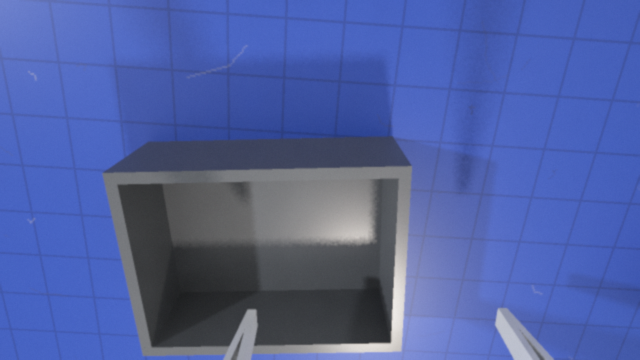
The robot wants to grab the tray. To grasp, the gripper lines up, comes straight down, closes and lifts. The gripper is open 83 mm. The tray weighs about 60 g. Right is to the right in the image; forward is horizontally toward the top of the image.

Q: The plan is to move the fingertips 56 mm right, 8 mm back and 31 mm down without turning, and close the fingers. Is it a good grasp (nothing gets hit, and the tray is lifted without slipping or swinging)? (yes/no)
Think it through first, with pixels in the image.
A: Open fingertips: [401, 284] and [597, 283]
Their height above the table: 12 mm
Way in: a finger hits the tray at [402, 333].
Answer: no
